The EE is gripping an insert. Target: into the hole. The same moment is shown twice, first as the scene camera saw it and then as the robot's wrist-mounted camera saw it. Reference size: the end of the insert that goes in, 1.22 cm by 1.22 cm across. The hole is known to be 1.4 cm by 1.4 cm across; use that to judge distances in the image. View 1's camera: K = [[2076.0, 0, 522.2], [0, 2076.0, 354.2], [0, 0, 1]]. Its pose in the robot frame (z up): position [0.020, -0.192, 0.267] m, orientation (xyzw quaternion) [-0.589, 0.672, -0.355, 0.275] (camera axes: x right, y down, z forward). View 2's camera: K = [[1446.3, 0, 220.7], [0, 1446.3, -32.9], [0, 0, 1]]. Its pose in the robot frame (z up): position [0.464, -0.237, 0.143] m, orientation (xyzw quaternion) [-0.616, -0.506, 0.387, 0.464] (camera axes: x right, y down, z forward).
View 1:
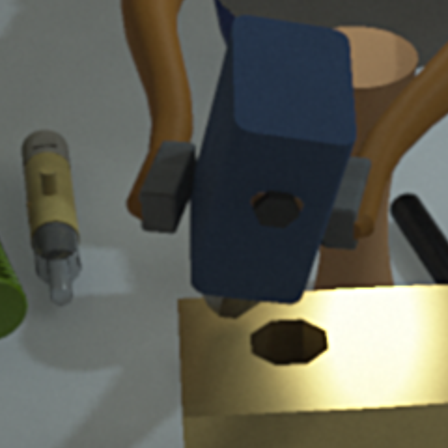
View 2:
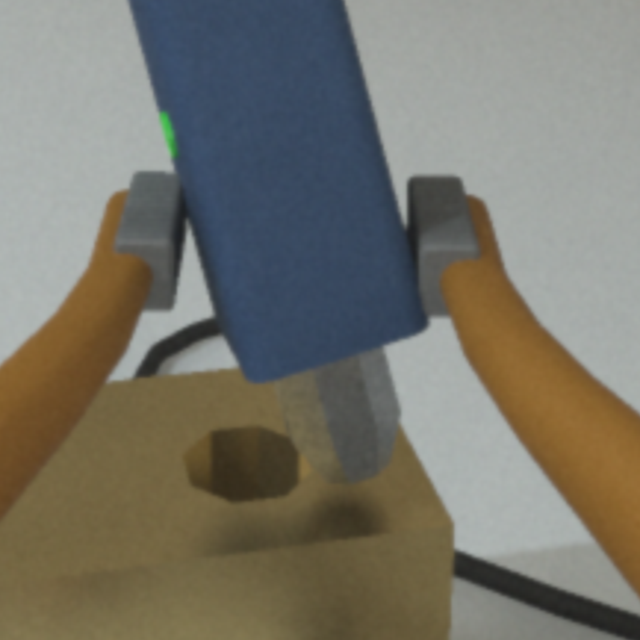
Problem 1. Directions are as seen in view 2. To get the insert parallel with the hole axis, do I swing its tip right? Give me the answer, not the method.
no
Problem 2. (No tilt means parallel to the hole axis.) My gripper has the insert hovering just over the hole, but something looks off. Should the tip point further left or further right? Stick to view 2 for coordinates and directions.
Further left.
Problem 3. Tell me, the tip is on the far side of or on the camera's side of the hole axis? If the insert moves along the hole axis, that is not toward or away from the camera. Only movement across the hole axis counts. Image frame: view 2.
camera's side
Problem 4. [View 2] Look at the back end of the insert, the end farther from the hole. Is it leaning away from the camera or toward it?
Away
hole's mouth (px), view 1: [289, 341]
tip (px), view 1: [227, 303]
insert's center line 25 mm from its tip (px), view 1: [255, 210]
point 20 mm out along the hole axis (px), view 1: [287, 249]
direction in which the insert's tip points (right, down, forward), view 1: [-0.29, 0.62, 0.73]
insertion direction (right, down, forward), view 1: [-0.05, 0.80, 0.60]
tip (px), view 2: [355, 468]
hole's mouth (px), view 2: [246, 462]
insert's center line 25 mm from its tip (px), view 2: [297, 252]
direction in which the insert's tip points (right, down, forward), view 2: [0.26, 0.96, 0.06]
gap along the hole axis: 0.0034 m
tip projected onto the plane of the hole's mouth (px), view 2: [355, 494]
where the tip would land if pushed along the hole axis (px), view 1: [228, 318]
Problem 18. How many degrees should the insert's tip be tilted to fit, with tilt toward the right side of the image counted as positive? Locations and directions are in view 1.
13°
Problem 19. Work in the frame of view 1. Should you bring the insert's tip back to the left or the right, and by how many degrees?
The right, 13°
